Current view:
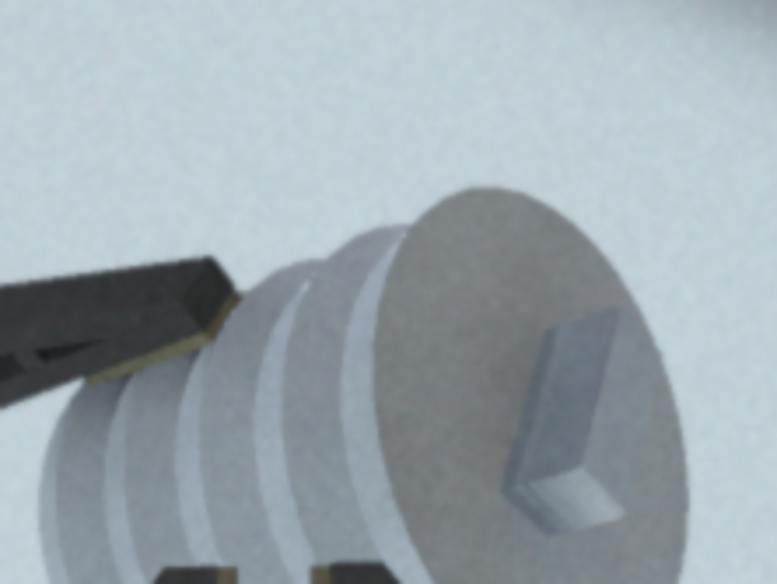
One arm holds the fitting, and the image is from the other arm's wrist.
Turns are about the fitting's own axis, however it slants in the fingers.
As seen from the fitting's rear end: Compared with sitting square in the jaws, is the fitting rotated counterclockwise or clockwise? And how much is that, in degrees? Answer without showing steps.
11.5° clockwise
